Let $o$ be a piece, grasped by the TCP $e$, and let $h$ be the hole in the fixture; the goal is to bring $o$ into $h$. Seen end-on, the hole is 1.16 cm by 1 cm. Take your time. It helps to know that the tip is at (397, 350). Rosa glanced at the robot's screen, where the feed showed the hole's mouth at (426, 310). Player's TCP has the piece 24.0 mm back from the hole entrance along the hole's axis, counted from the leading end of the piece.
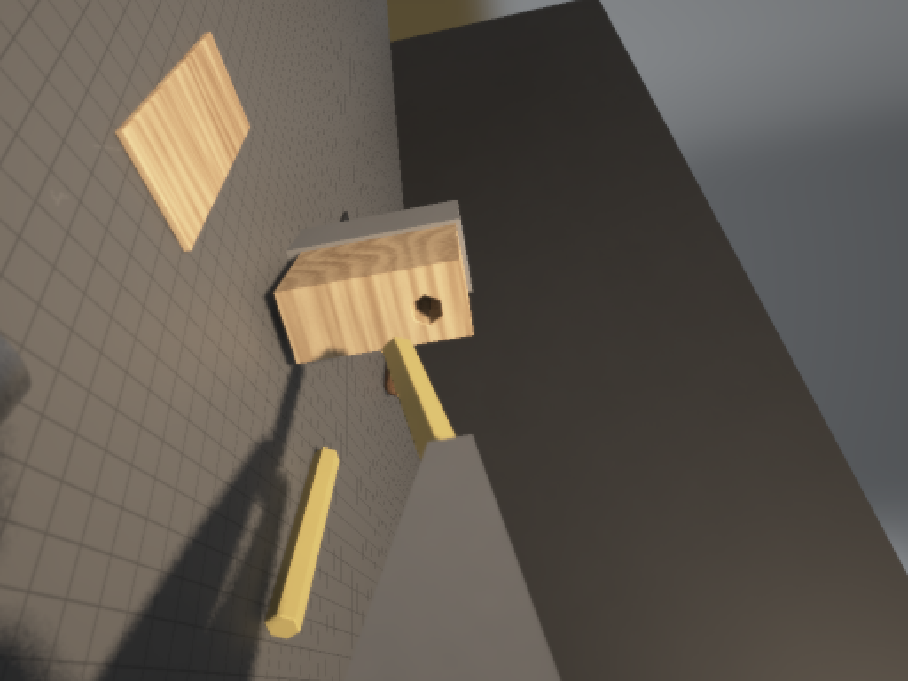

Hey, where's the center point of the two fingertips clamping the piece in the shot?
(459, 471)

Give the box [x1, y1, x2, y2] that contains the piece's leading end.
[382, 336, 413, 364]

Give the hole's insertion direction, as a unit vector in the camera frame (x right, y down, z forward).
[0.04, -0.40, 0.92]

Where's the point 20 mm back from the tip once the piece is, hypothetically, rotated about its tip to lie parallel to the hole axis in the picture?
(393, 386)

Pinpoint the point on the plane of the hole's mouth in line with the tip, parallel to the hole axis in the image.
(402, 317)

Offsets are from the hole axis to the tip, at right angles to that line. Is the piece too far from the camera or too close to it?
Too far from the camera, by 3.4 mm.

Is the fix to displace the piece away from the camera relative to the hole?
No

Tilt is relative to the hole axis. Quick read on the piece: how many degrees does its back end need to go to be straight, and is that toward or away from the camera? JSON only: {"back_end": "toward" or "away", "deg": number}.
{"back_end": "away", "deg": 3}

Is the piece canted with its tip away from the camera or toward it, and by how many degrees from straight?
Tip away from the camera, 3°

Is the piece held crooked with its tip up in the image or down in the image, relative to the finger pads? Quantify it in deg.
2° up

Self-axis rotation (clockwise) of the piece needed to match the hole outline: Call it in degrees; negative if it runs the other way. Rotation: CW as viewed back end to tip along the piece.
2
